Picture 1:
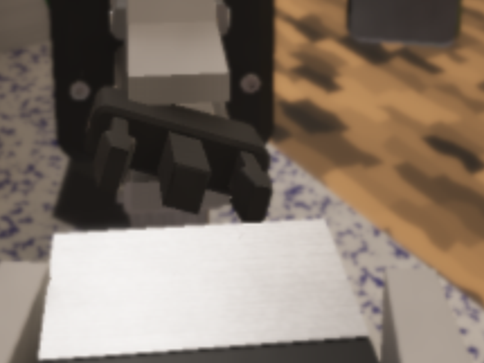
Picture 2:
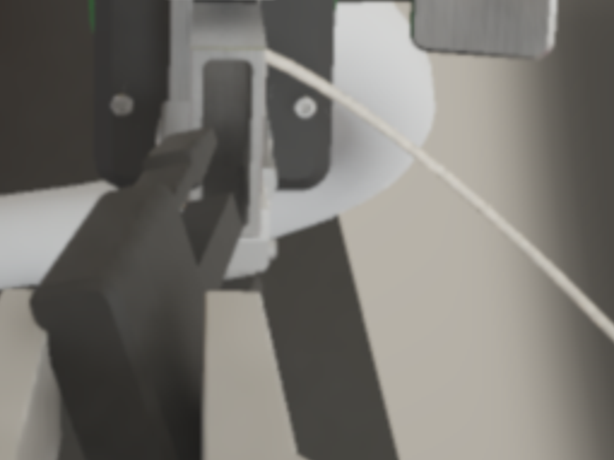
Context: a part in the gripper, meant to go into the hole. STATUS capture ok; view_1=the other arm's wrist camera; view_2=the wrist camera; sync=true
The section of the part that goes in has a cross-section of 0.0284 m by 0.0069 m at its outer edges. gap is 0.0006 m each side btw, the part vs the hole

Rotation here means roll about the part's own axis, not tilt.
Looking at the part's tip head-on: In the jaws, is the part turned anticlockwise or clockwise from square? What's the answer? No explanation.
Clockwise
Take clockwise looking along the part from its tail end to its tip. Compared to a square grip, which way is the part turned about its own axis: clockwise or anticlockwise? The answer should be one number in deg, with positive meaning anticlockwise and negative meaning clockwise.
+18
